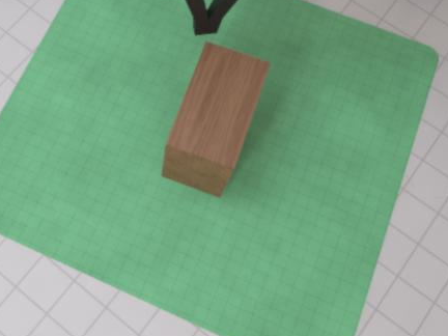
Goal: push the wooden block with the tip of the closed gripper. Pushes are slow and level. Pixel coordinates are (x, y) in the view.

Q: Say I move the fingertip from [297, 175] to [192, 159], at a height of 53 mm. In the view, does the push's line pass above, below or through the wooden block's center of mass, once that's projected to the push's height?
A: Below it

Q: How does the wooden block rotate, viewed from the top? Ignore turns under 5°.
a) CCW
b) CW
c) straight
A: b
